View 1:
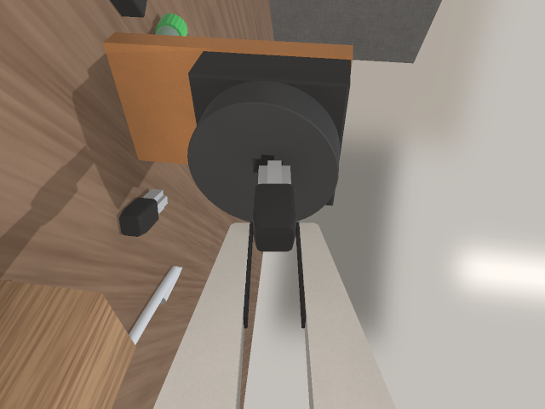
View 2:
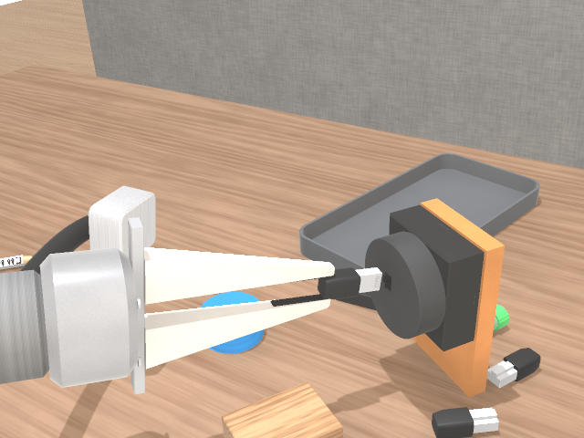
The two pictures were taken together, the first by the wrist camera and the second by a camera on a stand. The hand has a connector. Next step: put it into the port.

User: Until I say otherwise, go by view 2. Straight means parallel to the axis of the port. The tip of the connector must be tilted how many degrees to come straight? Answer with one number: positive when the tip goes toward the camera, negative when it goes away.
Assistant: +2°
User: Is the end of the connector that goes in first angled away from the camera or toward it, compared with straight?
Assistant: away
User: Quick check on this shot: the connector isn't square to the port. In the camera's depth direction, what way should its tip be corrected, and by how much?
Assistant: Toward the camera, 2°
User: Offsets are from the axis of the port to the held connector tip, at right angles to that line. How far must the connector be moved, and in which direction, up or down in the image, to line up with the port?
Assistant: 3.9 mm down
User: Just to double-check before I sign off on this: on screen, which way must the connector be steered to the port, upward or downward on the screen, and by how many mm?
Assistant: Downward, 3.9 mm
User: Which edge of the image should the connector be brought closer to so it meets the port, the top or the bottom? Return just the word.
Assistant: bottom
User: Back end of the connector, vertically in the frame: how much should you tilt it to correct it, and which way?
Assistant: 9°, down
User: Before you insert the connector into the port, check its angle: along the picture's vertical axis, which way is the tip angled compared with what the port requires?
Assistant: Down
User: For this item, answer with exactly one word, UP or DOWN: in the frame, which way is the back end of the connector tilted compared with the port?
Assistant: UP
